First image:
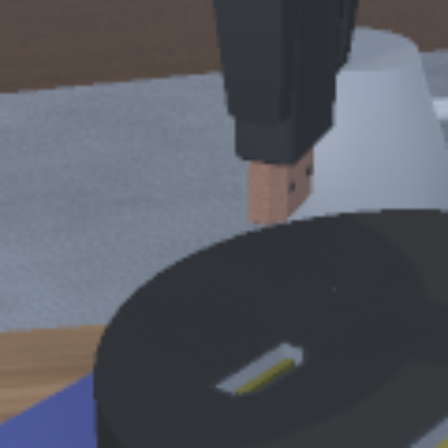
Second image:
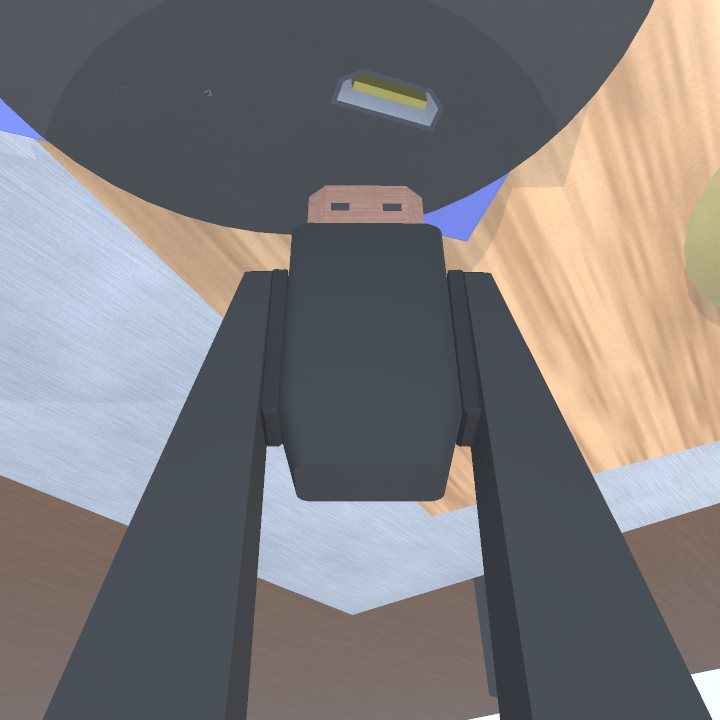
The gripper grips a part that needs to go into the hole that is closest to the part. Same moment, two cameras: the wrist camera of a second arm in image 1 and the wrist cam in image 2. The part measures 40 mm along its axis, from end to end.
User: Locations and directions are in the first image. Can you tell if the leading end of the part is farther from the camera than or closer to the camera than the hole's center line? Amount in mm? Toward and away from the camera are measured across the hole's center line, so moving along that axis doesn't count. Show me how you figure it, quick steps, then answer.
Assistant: The first image: tip at (283, 205), hole at (265, 370)
The second image: tip at (365, 198), hole at (390, 98)
Let g be the gap along the axis, d the offset away from the first image's camera, and s the offset to the right in the first image
s ≈ 2.4 mm
In the first image it looks 21.6 mm out along the axis: 0.86 g + 0.51 d = 21.6
In the second image it looks -4.5 mm across the axis (right is positive): -0.98 d - 0.21 s = -4.5
Solving: g = 22.7 mm, d = 4.1 mm
So: farther, 4.1 mm
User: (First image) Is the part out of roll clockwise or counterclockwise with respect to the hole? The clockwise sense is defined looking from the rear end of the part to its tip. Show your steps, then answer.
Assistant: Across its tip, its midline runs from (267, 202) to (299, 208)
Matched to the hole, that would run from (270, 201) to (296, 210)
So it's rolled about 18° counterclockwise
So: counterclockwise
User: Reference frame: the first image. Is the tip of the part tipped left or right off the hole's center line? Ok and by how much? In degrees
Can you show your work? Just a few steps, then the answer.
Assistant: Tip at (283, 205)
10 mm back along its center line: (285, 135)
If it were straight, that would be at (283, 136)
The difference has a component of 2.2 px right
At about 7.75 px/mm, that's 2.2 / 7.75 = 0.3 mm
Its rear end leans asin(0.3 / 10) = 2° that way, so its tip points left
So: left, 2 degrees
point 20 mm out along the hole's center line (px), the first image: (265, 238)
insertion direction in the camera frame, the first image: [-0.05, 0.91, 0.41]
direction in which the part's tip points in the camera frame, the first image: [-0.08, 0.92, 0.38]
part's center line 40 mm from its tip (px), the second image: (371, 482)
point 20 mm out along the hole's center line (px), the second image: (400, 188)
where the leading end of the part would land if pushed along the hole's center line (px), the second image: (358, 94)
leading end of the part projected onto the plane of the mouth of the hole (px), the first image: (282, 354)
